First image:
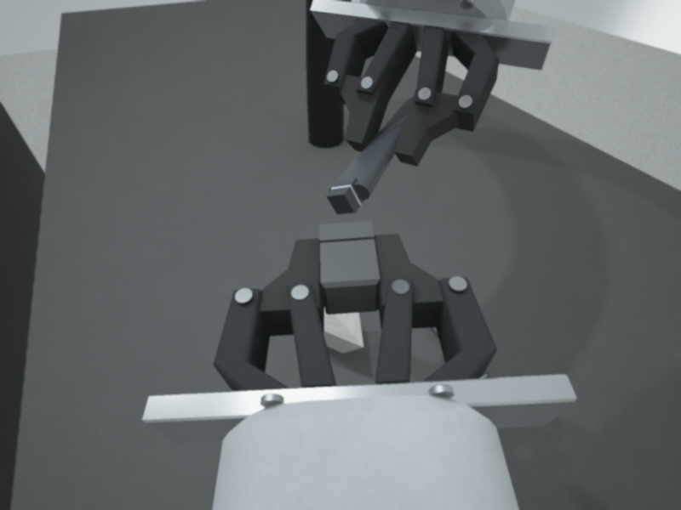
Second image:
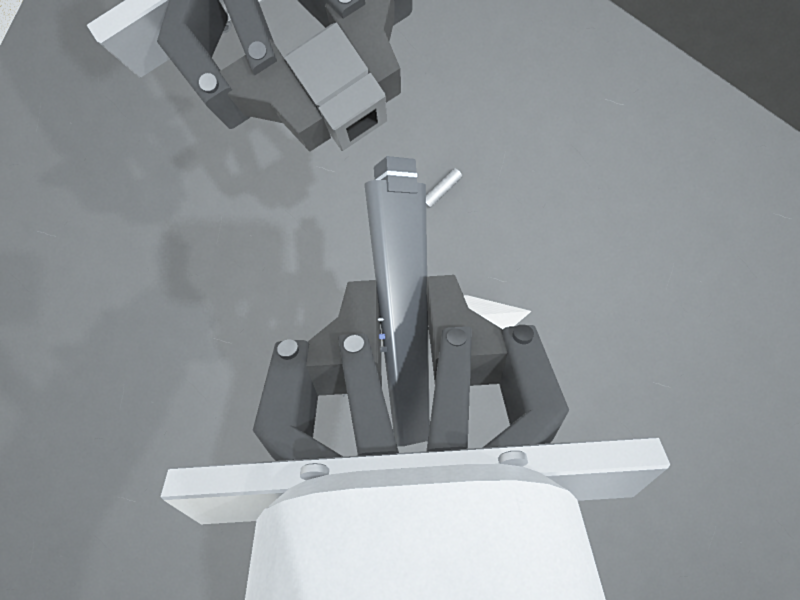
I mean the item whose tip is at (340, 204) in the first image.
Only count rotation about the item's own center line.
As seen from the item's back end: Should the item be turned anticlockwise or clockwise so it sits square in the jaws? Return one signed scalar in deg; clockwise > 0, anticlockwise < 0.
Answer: -27
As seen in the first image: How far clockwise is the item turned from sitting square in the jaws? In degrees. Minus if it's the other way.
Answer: -27
